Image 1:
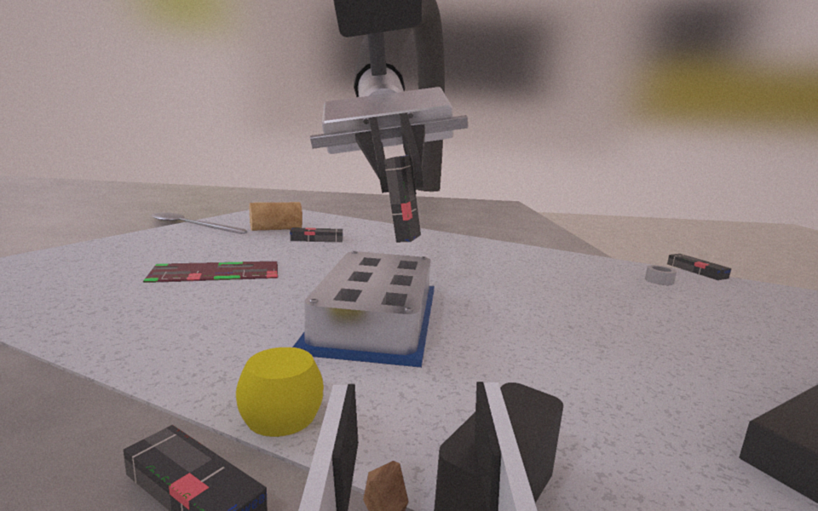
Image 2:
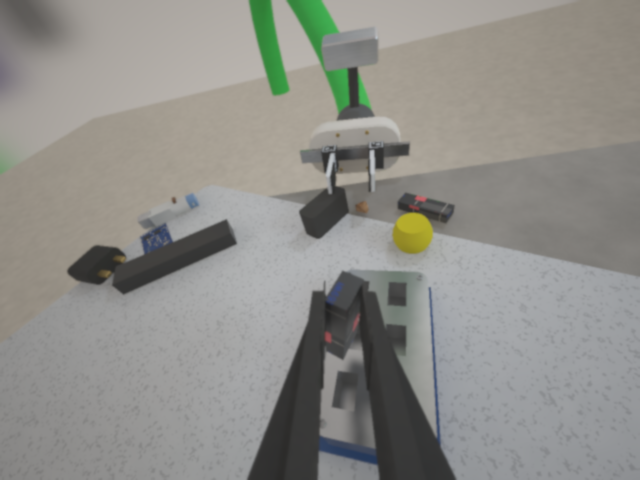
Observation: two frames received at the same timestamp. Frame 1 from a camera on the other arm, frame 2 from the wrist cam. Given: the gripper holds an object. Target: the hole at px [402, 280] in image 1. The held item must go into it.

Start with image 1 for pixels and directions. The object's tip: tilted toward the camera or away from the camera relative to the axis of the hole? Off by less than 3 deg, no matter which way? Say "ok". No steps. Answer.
ok
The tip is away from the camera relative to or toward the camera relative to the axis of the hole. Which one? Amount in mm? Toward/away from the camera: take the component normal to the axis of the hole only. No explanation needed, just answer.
Away, 15.7 mm
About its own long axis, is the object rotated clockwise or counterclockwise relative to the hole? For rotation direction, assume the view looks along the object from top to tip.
Clockwise
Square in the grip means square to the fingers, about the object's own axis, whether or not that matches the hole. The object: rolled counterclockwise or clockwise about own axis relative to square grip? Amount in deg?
Clockwise, 27.2 deg
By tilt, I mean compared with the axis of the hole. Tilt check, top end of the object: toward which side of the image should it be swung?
Right
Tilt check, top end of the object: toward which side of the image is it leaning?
Left
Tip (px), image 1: (408, 239)
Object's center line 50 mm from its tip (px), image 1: (398, 161)
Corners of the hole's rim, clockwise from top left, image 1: (394, 274), (413, 276), (410, 286), (389, 284)
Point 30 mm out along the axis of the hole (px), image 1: (404, 233)
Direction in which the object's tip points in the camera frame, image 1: [0.13, 0.96, 0.25]
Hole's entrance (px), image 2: (353, 334)
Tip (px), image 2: (341, 341)
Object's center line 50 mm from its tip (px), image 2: (344, 292)
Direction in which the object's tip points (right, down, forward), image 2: [0.03, 0.69, 0.73]
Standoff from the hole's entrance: 23.0 mm
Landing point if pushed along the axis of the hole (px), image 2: (347, 358)
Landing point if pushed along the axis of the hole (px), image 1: (406, 272)
